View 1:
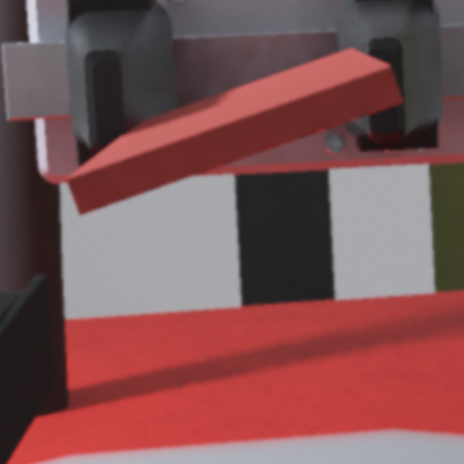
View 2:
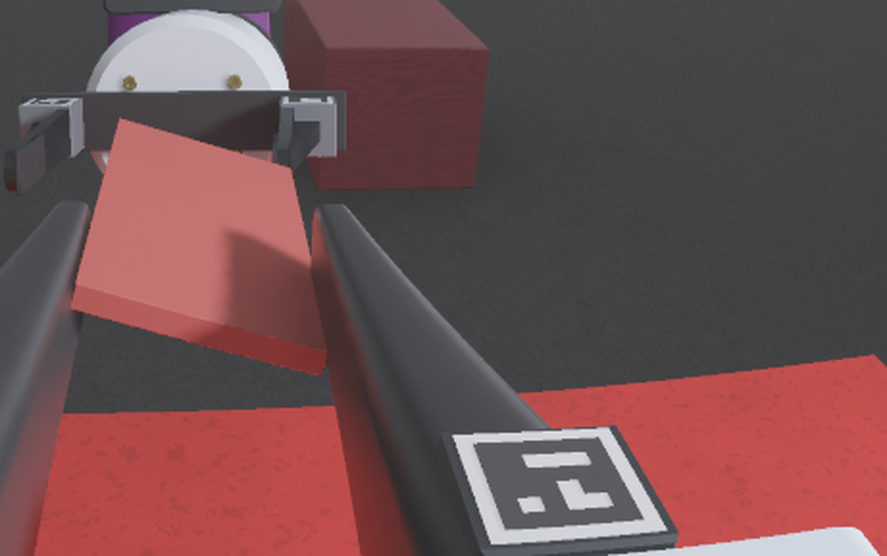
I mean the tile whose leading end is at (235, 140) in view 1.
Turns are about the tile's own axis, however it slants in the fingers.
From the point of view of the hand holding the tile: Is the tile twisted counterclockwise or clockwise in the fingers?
clockwise
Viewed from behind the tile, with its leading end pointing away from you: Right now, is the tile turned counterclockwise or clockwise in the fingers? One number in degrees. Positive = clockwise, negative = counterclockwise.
17
